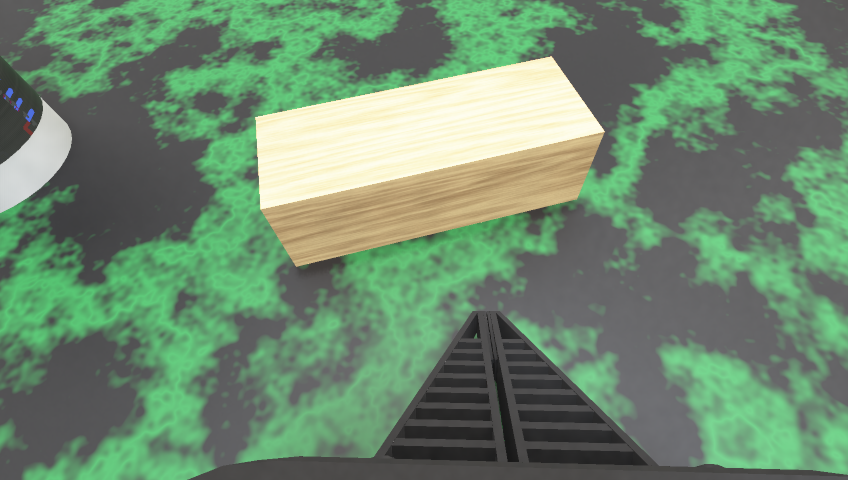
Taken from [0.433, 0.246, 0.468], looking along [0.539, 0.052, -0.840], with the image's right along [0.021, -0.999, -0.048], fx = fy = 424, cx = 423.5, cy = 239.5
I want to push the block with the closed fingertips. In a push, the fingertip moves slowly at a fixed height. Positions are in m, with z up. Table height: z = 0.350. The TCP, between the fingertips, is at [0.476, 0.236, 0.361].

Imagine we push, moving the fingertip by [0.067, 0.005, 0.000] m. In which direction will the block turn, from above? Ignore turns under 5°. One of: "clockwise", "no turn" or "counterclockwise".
counterclockwise
